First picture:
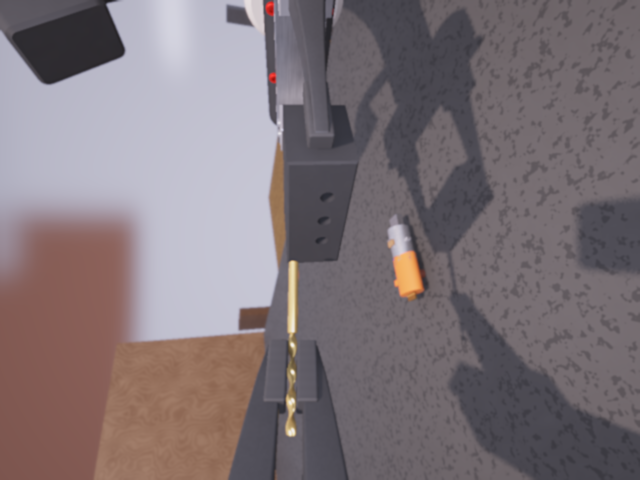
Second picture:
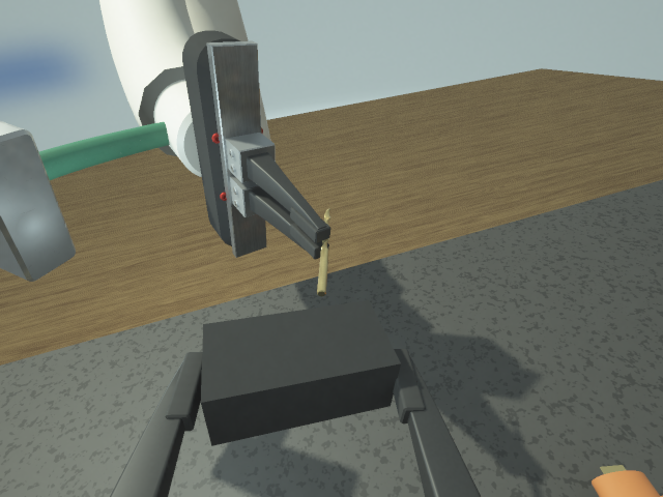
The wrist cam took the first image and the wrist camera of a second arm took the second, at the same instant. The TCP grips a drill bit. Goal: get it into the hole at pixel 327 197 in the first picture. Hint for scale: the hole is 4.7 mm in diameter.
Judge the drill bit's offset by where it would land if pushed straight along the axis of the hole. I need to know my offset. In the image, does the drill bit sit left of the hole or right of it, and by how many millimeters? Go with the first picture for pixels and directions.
Left of it, 13.5 mm
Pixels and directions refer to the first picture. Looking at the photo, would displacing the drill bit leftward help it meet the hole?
No
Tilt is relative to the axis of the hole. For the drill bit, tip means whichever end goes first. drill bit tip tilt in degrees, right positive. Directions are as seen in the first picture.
6
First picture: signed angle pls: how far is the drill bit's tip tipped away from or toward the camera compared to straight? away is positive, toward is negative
-16°
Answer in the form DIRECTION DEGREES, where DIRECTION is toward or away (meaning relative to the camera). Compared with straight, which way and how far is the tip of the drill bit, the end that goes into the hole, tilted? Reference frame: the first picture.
toward 16
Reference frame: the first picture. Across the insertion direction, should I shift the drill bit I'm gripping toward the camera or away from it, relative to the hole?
I should shift it toward the camera.
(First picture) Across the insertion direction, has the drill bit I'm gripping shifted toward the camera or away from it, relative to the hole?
It has shifted away from the camera.
